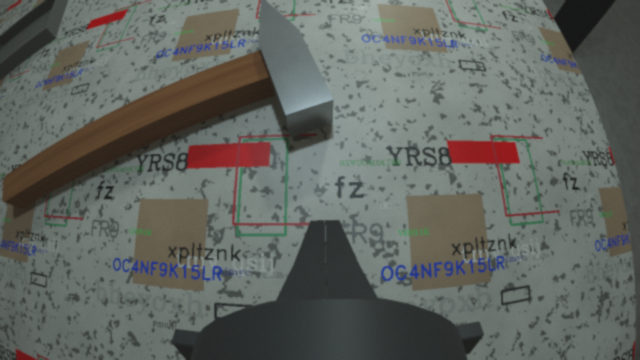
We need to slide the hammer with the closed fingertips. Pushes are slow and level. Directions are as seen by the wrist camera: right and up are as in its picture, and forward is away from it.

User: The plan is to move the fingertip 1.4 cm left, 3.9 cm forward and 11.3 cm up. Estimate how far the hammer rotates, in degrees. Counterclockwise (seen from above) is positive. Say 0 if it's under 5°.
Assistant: 38

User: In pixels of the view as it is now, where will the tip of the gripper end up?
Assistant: [301, 32]

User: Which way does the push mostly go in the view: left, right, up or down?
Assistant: up

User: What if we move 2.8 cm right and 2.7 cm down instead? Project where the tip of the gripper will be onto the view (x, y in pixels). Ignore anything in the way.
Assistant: [383, 278]

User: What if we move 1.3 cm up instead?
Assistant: [324, 195]

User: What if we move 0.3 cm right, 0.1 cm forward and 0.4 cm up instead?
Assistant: [331, 215]

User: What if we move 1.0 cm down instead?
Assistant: [324, 244]

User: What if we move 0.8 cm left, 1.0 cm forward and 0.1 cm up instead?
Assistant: [307, 218]
